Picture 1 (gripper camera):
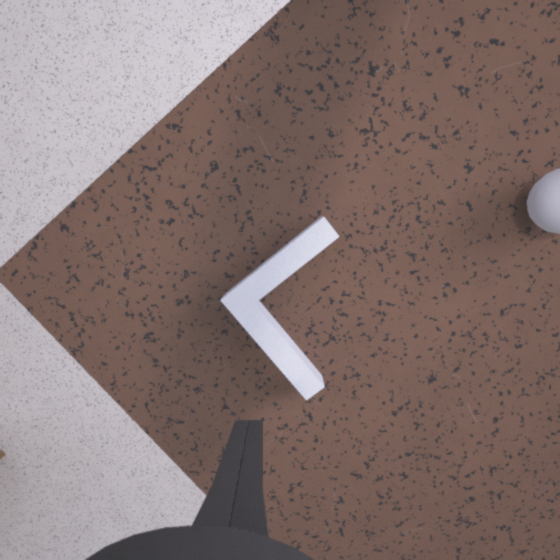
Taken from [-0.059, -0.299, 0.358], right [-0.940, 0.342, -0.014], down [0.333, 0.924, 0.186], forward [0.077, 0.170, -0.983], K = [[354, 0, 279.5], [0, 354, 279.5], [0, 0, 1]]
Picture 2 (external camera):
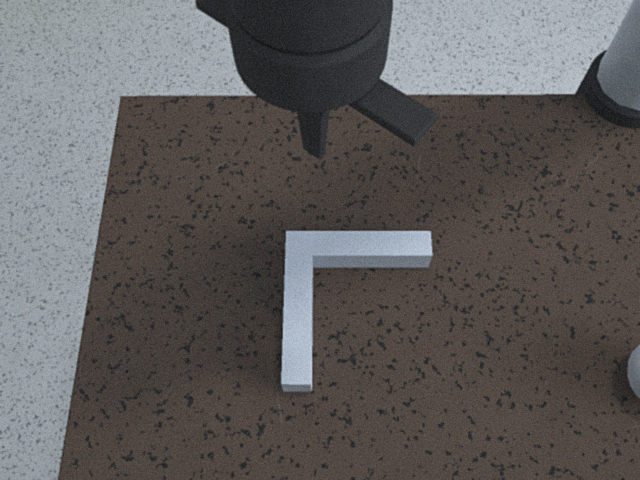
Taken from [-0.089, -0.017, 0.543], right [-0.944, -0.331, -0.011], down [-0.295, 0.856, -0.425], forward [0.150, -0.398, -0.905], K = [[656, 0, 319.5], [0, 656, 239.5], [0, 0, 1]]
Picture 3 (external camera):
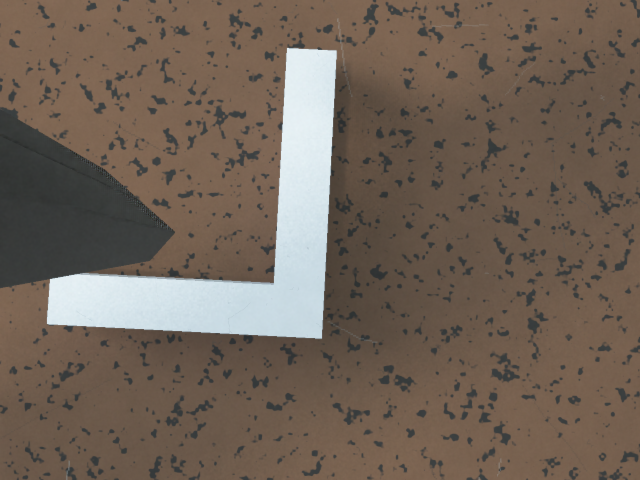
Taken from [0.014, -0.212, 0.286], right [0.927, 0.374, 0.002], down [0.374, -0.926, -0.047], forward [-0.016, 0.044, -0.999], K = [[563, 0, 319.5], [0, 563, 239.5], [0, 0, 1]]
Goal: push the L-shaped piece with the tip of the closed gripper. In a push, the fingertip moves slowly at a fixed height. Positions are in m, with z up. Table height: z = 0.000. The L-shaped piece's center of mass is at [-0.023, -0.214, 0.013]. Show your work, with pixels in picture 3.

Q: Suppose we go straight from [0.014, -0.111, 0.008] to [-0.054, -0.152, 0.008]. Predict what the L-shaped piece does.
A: Center of mass: [245, 241]
Path: [394, 78] to [236, 103]
Looking along the push, its line passes 0.070 m right of the center of mass.
Pushing on the right turns it counterclockwise.
Answer: It slides, and turns counterclockwise by about 30° (seen from above).
